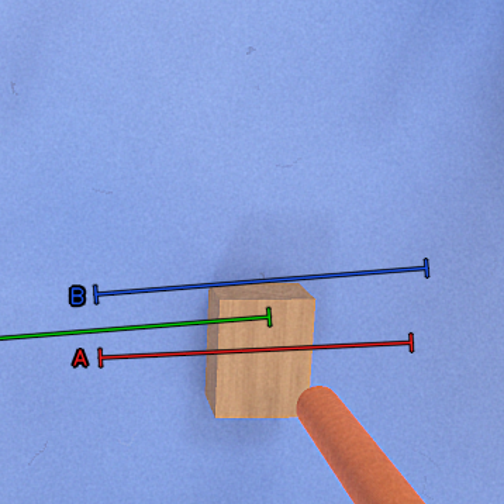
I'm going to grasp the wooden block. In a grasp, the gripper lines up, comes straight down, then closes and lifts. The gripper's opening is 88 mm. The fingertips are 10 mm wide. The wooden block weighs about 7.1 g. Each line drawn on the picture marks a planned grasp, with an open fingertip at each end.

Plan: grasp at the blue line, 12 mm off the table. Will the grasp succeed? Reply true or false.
false
